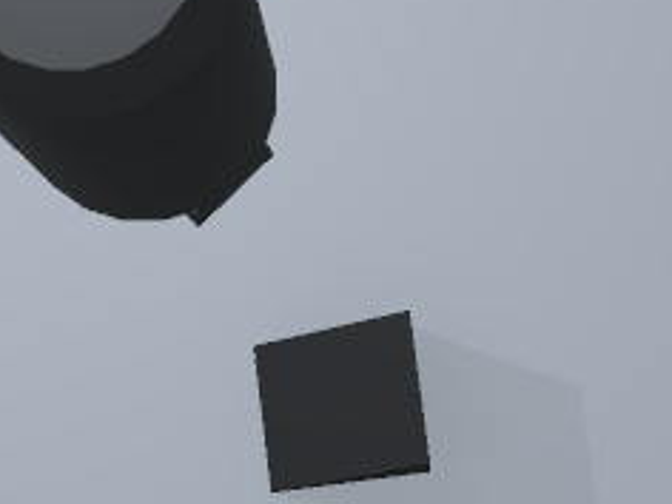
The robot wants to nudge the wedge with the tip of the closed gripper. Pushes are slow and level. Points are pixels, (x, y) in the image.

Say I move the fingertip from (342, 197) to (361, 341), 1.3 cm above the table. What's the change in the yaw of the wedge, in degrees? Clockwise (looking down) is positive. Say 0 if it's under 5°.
0
